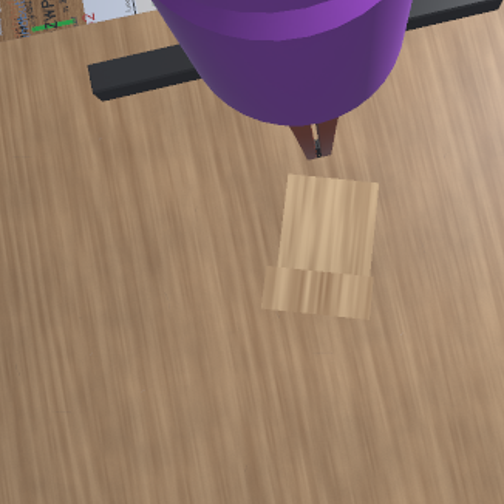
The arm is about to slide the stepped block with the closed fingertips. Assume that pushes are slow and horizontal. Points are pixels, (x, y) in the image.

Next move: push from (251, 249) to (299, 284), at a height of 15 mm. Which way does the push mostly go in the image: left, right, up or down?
right

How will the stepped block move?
It slides, and turns counterclockwise by about 20° (seen from above).
